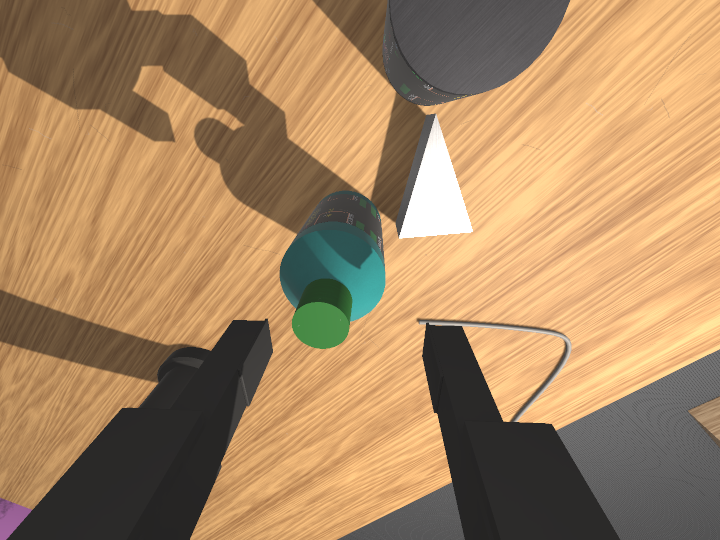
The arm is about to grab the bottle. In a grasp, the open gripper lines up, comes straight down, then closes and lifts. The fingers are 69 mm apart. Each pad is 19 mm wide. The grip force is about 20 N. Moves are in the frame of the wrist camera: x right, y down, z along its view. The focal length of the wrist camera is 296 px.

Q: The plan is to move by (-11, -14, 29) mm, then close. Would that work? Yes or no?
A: Yes

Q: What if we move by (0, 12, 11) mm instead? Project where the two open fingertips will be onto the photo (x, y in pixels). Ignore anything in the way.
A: (277, 355) and (419, 359)

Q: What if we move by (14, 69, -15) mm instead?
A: (294, 514) and (468, 523)

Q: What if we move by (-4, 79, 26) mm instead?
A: (278, 471) and (406, 476)

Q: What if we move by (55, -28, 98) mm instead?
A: (379, 272) and (468, 273)

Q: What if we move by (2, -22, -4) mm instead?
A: (273, 287) and (430, 290)

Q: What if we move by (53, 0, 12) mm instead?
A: (385, 330) and (528, 333)

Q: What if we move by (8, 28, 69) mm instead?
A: (312, 353) and (413, 356)

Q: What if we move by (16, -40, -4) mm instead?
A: (305, 246) and (463, 249)
